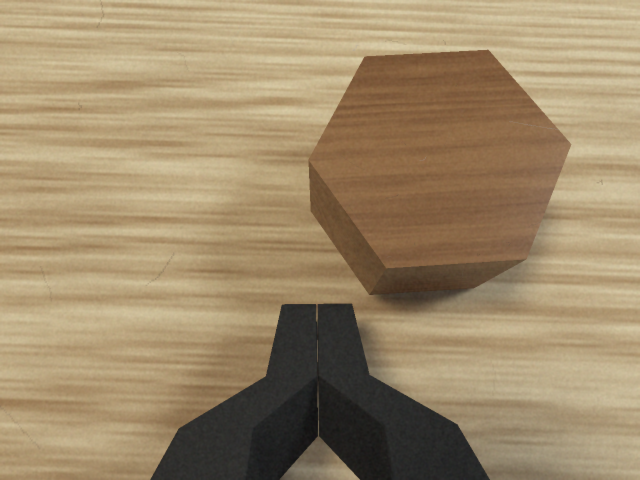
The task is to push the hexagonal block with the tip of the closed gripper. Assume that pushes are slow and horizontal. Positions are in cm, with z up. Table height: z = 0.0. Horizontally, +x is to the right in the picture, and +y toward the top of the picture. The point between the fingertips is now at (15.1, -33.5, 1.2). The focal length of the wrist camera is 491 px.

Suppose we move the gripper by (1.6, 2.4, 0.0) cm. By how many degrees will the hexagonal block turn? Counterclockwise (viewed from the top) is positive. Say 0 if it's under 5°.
0
